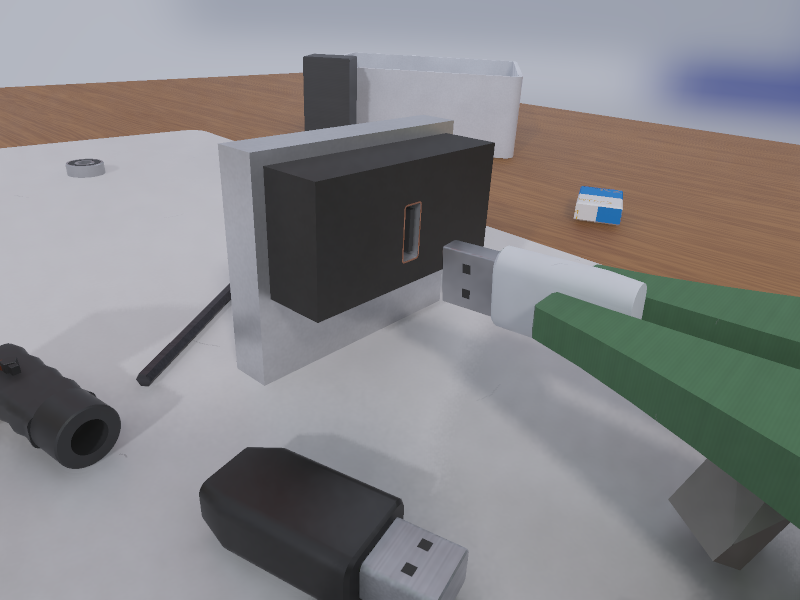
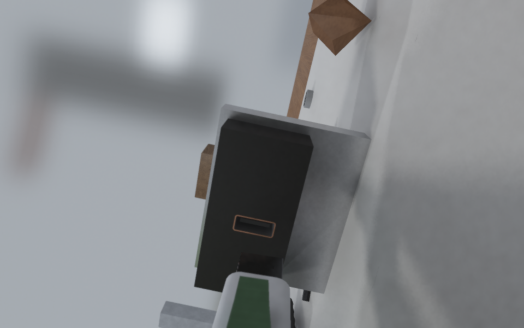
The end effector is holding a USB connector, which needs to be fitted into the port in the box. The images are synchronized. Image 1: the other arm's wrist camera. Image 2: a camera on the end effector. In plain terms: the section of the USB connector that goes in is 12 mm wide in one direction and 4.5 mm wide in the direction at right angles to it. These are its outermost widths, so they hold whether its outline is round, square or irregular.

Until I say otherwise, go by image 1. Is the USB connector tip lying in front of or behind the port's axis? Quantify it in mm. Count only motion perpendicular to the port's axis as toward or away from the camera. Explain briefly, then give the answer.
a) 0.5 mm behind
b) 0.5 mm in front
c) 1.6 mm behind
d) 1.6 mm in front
Image 1: leading end at [448, 270], port at [411, 232]
Image 2: leading end at [261, 261], port at [254, 226]
Let g be the gap along the axis, d the offset away from image 1's camera, and s the offset downward in image 1
s ≈ 4.9 mm
In image 1 it looks 9.3 mm out along the axis: 0.8 g + 0.6 d - 0.01 s = 9.3
In image 2 it looks 9.4 mm out along the axis: 0.47 g - 0.77 d + 0.43 s = 9.4
Solving: g = 12.9 mm, d = -1.6 mm
Answer: d

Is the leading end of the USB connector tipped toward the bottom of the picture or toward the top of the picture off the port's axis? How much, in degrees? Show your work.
Leading end at [448, 270]
20 mm back along its center line: [539, 297]
If it were straight, that would be at [536, 302]
The difference has a component of 5.6 px toward the top of the picture
At about 5.53 px/mm, that's 5.6 / 5.53 = 1.0 mm
Its tail end leans asin(1.0 / 20) = 3° that way, so its leading end points toward the bottom of the picture
Answer: down, 3°

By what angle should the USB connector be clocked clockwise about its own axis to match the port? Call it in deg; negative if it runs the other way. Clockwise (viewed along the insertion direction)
4

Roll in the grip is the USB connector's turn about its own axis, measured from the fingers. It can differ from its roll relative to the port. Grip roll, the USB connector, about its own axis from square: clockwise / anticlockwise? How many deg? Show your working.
Across its leading end, its midline runs from [447, 296] to [448, 242]
Square in the fingers, that would run from [447, 296] to [448, 242]
So it's rolled about 0°
Answer: 0°

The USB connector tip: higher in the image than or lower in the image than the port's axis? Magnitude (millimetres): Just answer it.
lower, 4.9 mm

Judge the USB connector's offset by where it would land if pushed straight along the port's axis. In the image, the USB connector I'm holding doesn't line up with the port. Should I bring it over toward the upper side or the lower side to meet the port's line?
upper
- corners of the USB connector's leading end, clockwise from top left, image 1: [442, 246], [455, 239], [454, 292], [441, 301]
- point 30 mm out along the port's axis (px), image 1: [534, 273]
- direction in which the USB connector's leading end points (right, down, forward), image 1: [-0.78, -0.27, 0.56]
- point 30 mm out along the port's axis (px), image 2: [245, 286]
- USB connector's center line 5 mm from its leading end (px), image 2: [259, 271]
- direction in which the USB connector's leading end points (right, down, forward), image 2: [0.08, -0.24, 0.97]
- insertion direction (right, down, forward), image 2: [0.06, -0.30, 0.95]
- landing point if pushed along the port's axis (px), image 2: [263, 238]
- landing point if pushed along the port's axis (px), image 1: [399, 252]

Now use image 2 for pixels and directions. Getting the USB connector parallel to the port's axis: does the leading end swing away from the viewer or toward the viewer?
toward

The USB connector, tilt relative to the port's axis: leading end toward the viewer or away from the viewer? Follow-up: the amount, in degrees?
away, 3°
